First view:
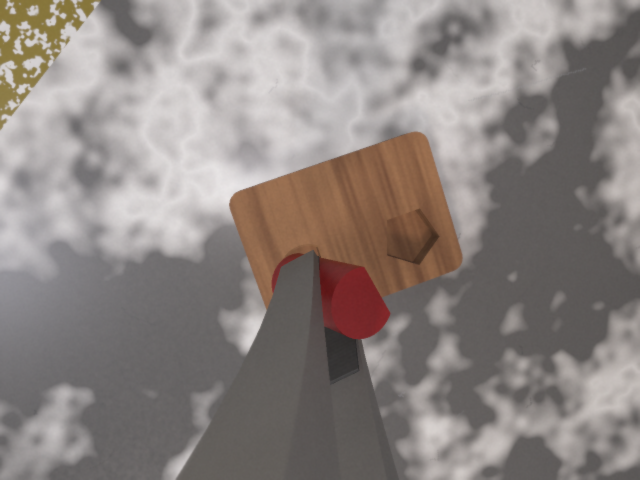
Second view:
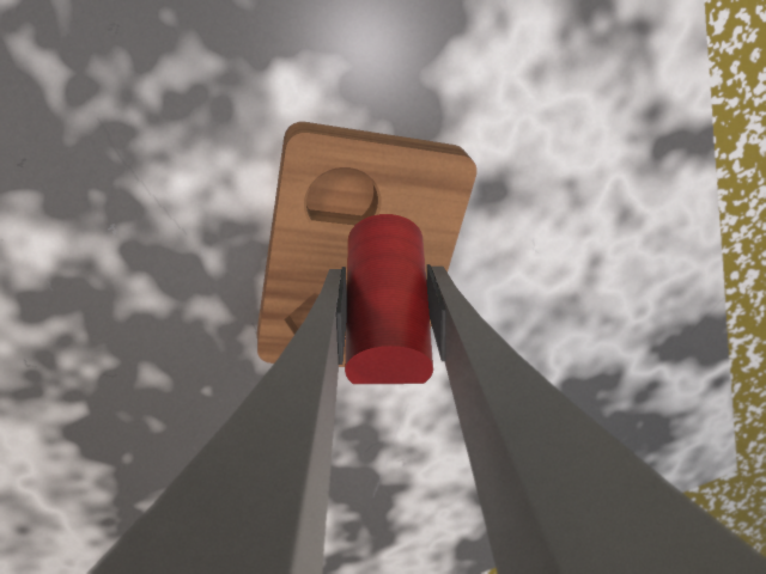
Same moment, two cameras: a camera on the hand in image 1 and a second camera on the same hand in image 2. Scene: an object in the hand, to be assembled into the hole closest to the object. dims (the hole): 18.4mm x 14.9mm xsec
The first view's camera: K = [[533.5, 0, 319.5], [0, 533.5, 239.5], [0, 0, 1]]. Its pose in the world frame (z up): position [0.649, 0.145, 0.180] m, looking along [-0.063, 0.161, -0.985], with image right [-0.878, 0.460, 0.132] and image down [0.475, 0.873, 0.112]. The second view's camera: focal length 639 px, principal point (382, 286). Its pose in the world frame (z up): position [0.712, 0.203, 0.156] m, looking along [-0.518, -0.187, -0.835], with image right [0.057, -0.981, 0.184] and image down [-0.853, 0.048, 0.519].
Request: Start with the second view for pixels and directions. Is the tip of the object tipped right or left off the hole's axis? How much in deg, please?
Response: 14 degrees right
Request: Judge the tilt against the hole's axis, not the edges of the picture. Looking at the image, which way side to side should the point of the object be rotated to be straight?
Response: Left
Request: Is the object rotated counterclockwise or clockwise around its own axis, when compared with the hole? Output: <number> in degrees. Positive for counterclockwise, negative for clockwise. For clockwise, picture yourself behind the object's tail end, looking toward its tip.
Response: 14
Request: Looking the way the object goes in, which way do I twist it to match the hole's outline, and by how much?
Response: Clockwise, 14°
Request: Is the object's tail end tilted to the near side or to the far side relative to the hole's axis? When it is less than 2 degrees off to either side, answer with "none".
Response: Far side
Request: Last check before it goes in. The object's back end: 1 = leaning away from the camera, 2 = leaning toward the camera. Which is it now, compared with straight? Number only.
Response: 1
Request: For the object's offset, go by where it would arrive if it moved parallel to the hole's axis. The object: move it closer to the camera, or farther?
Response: Farther
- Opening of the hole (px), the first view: (308, 273)
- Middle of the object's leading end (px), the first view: (298, 282)
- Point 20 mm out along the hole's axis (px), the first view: (316, 285)
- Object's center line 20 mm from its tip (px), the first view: (334, 293)
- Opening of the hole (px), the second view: (342, 204)
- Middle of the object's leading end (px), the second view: (385, 241)
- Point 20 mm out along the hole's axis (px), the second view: (354, 240)
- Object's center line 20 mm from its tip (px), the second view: (387, 315)
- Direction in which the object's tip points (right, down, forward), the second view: [-0.02, -0.77, 0.64]
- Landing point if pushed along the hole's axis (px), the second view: (364, 189)
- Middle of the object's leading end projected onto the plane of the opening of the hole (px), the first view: (290, 265)
